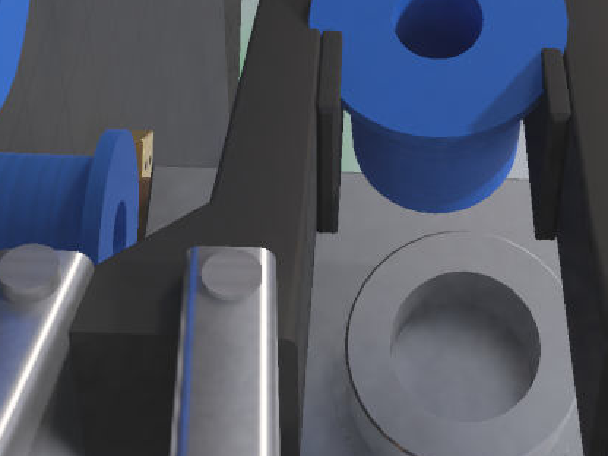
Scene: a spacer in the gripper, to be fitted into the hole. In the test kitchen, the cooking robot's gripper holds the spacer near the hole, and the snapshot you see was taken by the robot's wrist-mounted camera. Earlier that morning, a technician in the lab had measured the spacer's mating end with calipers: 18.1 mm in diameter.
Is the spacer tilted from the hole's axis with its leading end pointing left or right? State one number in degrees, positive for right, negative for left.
2.1
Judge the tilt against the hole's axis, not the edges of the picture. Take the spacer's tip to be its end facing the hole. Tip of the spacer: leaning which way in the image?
Right
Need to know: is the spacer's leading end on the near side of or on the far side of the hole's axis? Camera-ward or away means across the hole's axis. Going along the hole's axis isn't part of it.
far side
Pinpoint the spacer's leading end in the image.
(435, 135)
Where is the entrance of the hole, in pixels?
(465, 344)
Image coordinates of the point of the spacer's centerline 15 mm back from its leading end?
(436, 72)
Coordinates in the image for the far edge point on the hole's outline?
(475, 272)
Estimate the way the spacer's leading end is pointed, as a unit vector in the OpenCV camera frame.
[0.03, 0.56, 0.83]
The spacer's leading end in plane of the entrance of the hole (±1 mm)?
no
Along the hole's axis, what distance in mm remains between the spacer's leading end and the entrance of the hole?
63.6 mm
